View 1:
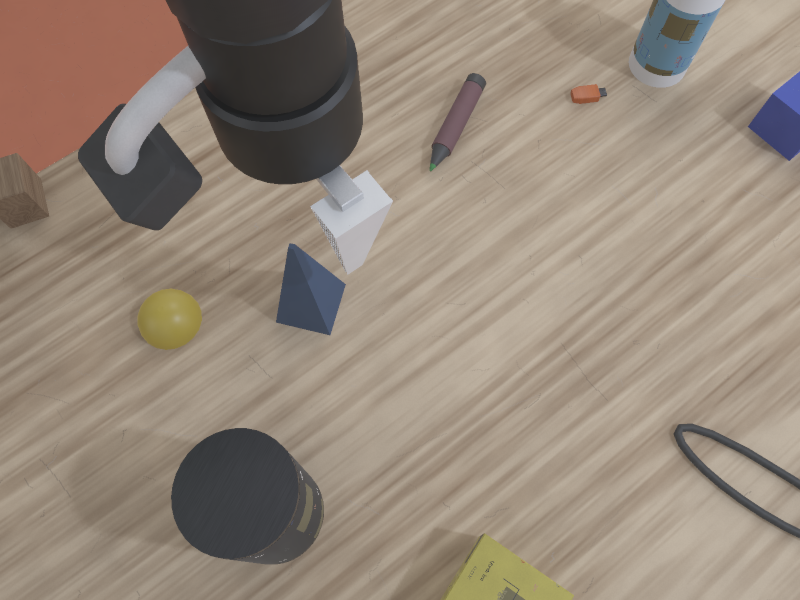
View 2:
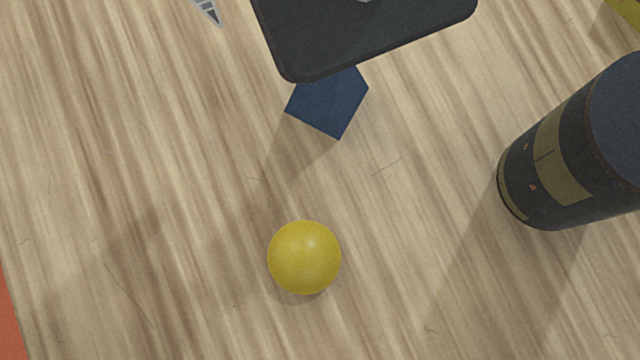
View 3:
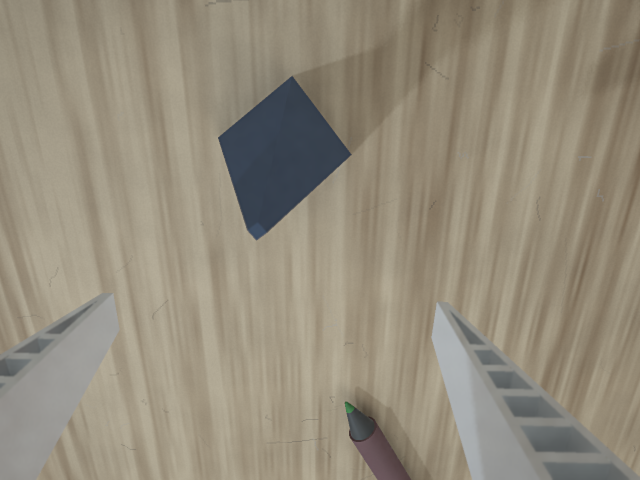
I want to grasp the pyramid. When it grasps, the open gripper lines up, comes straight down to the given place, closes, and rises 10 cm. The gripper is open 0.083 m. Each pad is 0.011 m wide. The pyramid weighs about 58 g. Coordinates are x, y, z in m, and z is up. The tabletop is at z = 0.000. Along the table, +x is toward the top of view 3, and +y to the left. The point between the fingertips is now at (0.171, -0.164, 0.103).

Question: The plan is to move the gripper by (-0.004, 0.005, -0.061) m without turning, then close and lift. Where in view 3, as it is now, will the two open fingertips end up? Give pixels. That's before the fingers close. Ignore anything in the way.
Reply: (168, 232) and (384, 238)

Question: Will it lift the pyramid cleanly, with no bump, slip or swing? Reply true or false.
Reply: false

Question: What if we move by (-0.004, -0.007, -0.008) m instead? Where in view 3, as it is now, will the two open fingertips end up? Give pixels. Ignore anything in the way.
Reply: (157, 307) and (452, 315)

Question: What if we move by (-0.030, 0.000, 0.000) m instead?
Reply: (135, 401) and (423, 408)

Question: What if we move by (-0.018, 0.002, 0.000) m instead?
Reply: (120, 367) and (420, 374)
